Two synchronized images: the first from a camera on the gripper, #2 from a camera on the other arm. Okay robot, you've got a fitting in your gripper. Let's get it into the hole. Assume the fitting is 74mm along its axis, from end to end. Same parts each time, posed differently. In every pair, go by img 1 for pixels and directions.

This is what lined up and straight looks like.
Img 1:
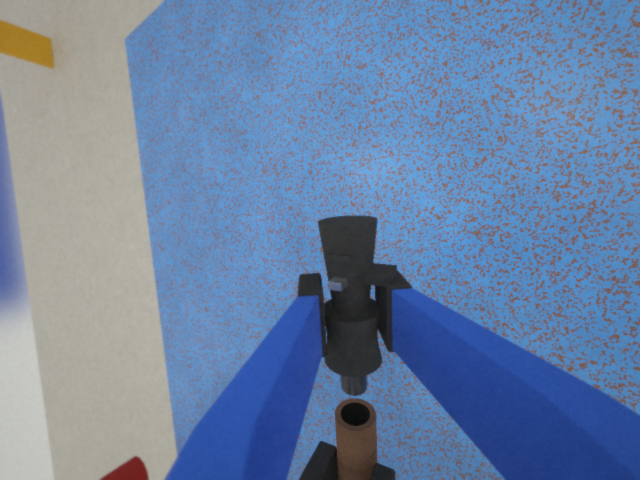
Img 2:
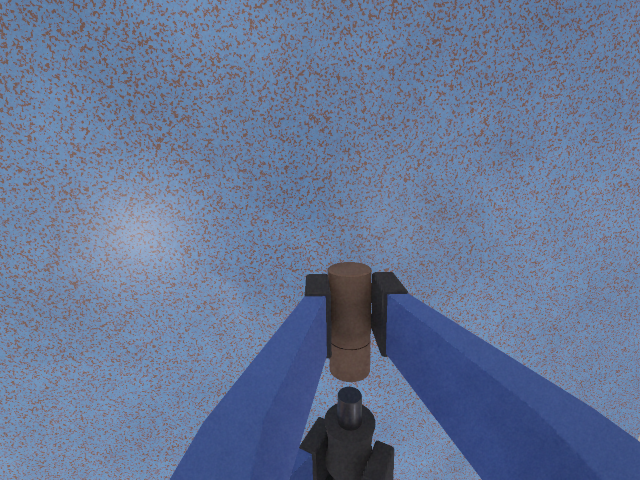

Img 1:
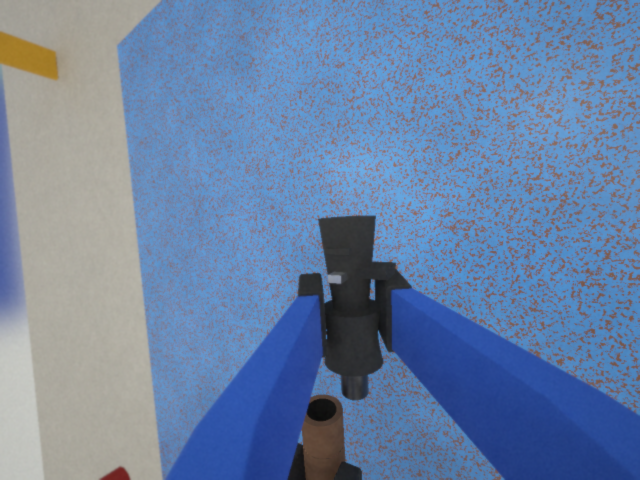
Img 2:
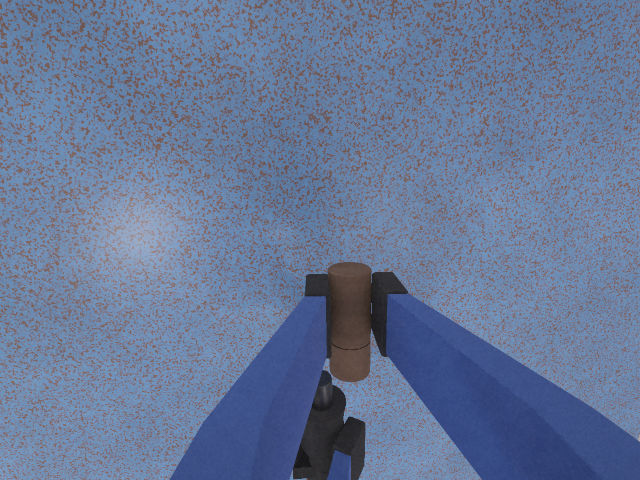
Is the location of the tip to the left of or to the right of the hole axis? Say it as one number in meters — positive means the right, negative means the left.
+0.0148

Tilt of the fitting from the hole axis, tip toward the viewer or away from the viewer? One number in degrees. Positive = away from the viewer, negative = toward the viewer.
-5
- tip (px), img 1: x=355, y=392
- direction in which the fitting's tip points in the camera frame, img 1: [0.06, 0.99, 0.11]

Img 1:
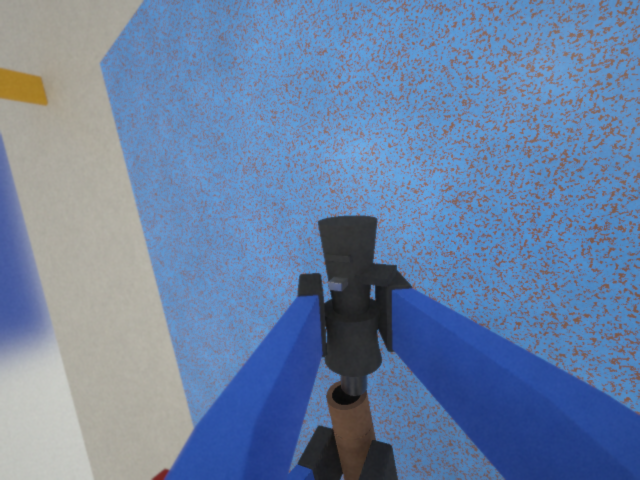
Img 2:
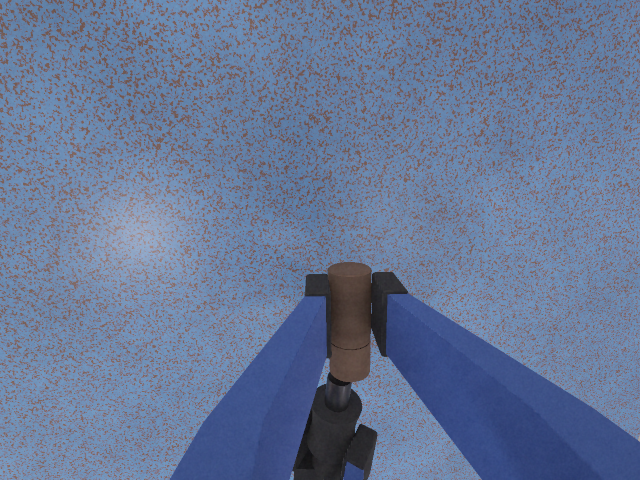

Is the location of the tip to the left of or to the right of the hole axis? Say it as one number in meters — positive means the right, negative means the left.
+0.0040
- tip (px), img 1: x=354, y=386
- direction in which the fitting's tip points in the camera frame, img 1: [0.06, 0.97, 0.23]

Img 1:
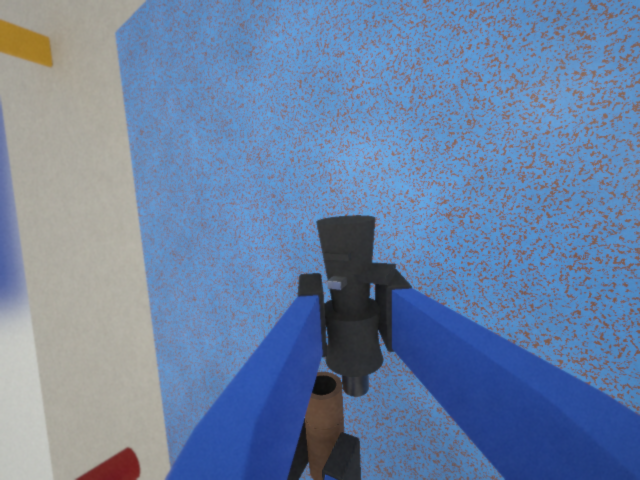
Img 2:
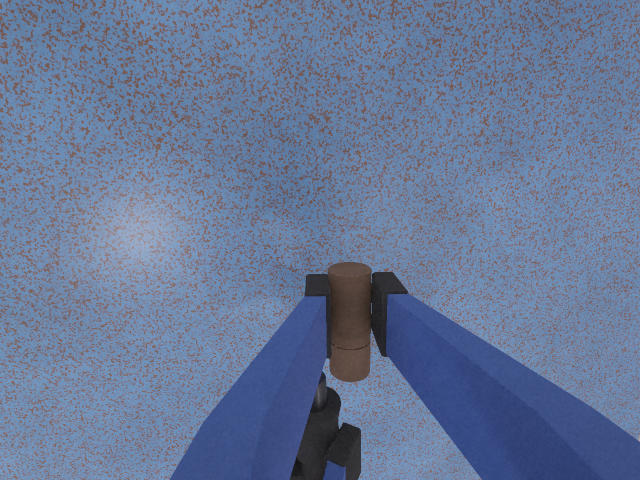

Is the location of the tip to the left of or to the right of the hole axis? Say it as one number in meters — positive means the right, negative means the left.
+0.0151

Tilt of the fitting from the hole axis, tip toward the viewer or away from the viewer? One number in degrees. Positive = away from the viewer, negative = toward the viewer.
-1
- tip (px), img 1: x=355, y=387
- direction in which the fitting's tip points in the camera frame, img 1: [0.08, 0.98, 0.20]

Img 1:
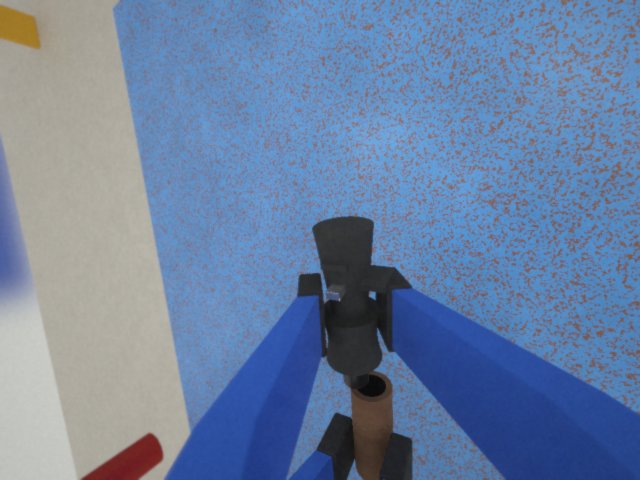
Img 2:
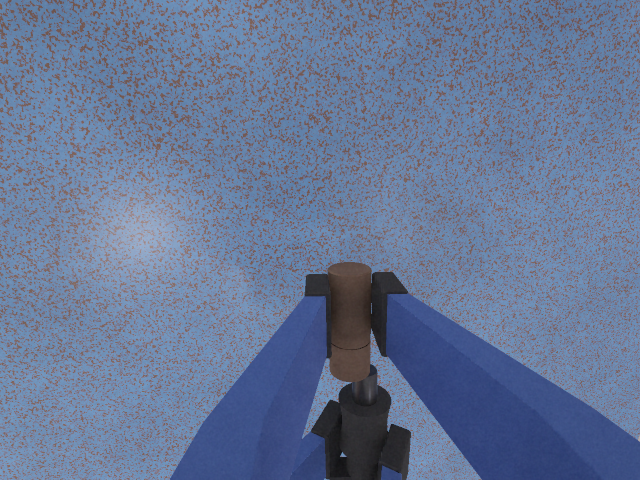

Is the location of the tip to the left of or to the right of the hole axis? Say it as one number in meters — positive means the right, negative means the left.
-0.0065

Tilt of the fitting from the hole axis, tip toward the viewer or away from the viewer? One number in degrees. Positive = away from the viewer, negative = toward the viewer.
+4
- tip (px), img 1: x=356, y=379
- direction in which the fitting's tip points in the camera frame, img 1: [0.11, 0.93, 0.35]

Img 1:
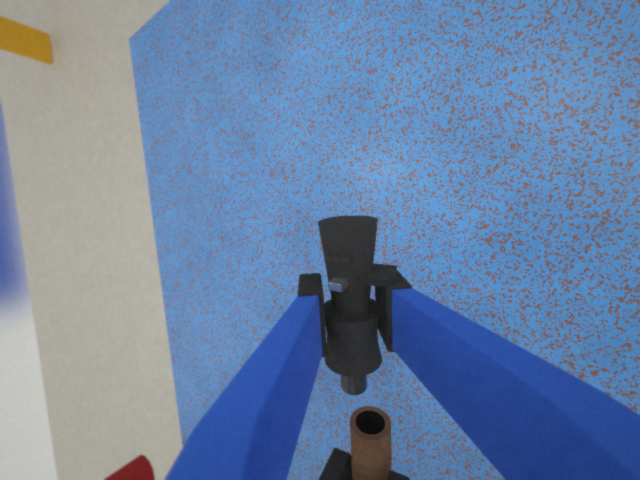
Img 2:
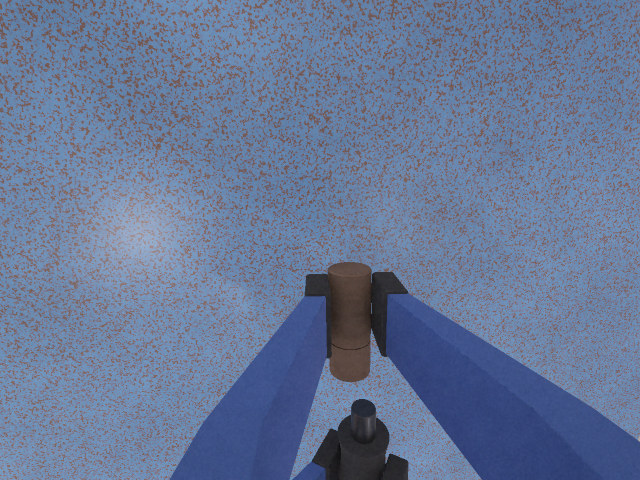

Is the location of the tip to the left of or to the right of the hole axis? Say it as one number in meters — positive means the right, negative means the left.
-0.0067

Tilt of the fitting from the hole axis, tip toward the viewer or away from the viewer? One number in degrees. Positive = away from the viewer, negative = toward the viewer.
0
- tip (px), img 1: x=354, y=386
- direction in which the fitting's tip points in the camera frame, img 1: [0.06, 0.97, 0.24]
